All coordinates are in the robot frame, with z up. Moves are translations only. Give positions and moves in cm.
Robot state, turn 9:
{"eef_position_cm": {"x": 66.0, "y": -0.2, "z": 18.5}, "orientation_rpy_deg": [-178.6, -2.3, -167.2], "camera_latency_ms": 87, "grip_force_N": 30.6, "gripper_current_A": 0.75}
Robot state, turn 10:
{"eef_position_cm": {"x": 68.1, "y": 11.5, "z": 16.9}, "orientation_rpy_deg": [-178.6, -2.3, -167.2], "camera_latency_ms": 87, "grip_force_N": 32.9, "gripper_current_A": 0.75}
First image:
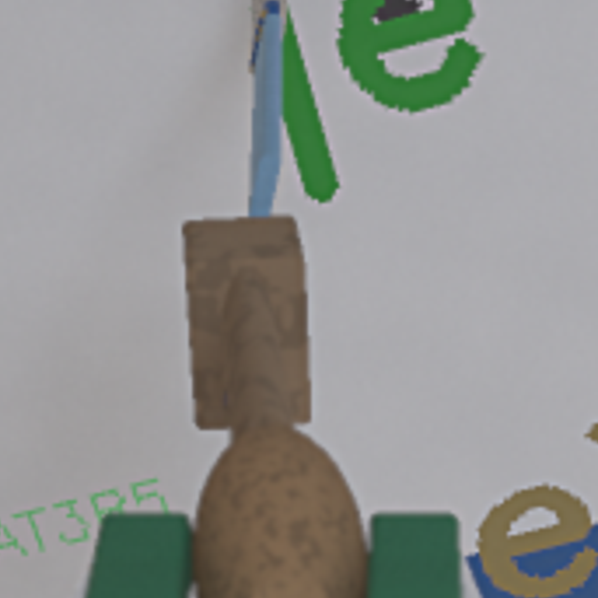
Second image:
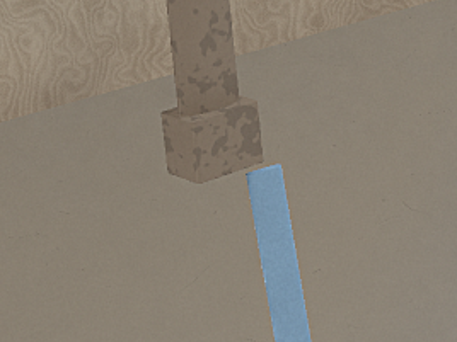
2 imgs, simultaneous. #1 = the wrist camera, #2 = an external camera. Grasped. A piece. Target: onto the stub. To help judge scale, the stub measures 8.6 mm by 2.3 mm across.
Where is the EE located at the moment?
{"x": 68.1, "y": 11.5, "z": 16.9}
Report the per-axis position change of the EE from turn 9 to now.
{"x": 2.1, "y": 11.7, "z": -1.6}
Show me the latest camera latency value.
87 ms
